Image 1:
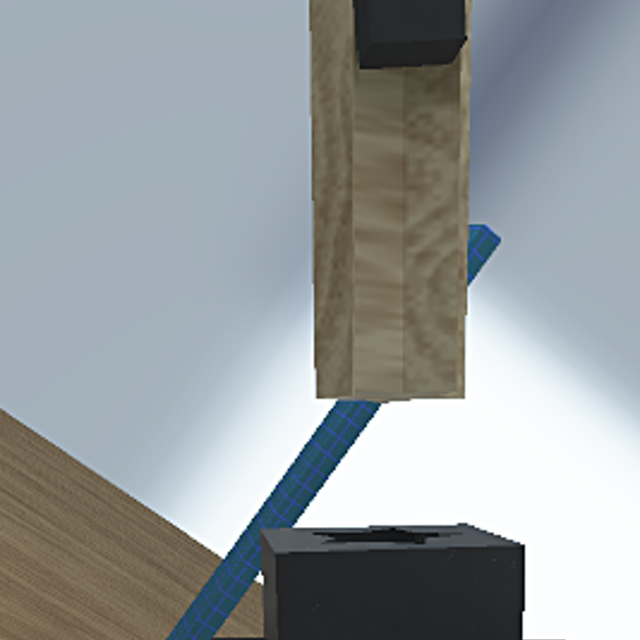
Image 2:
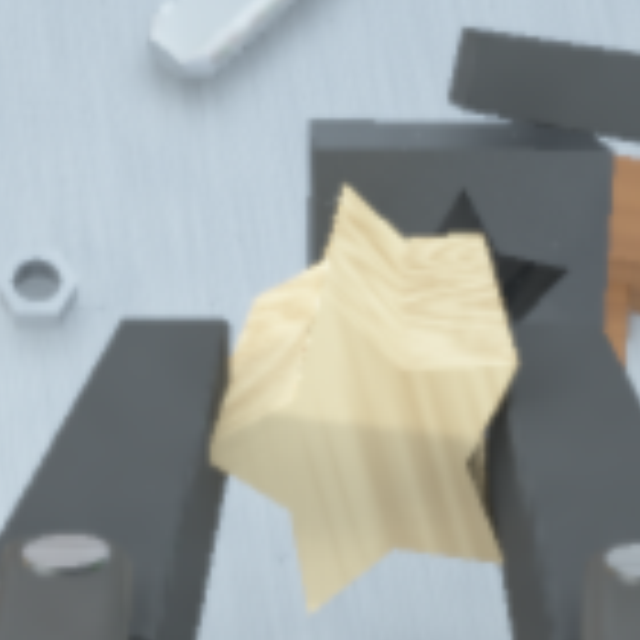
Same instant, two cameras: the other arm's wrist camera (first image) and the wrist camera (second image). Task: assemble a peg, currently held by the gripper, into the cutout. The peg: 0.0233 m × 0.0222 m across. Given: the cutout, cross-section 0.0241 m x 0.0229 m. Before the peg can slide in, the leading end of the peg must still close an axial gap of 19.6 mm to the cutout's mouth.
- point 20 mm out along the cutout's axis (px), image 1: [381, 392]
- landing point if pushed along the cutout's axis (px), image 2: [368, 269]
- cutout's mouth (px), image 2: [458, 303]

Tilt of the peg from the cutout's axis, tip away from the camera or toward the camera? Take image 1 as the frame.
toward

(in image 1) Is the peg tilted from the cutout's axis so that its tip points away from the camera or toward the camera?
toward
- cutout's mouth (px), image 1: [382, 536]
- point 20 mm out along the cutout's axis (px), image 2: [476, 341]
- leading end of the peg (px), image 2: [378, 302]

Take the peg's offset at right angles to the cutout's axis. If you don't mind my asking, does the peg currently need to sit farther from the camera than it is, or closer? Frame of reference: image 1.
closer

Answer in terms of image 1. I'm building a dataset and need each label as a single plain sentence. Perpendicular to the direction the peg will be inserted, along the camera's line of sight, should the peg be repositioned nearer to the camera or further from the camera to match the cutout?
It should be repositioned nearer to the camera.
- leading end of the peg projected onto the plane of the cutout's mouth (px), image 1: [395, 529]
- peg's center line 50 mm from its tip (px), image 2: [371, 415]

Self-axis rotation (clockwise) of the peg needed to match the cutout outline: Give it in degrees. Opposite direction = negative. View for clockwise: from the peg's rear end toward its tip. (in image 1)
16.9

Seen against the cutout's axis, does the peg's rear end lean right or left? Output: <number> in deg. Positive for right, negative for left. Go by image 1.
0.2
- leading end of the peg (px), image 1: [394, 397]
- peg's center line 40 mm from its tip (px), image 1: [395, 102]

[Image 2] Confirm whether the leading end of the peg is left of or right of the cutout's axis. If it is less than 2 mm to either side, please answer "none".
left

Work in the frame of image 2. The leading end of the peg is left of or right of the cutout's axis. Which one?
left
